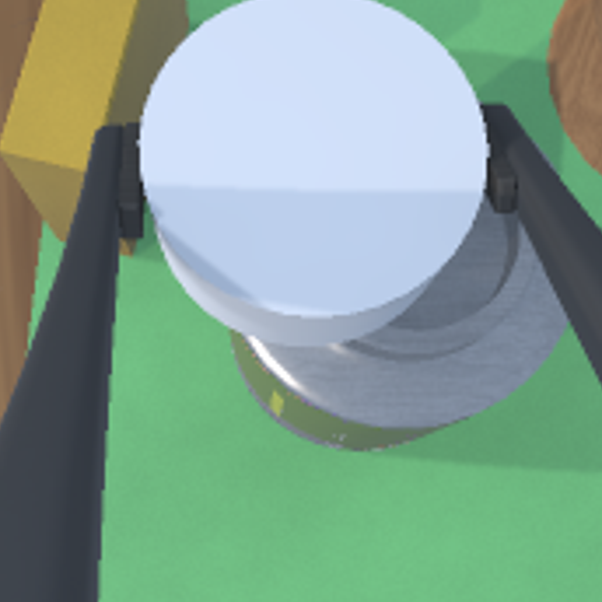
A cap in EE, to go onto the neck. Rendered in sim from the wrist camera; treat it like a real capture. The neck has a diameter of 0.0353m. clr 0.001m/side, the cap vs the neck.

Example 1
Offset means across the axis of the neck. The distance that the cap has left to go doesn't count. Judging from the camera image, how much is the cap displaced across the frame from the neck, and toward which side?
15 mm toward the left
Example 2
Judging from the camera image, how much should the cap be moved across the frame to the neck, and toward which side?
15 mm toward the right
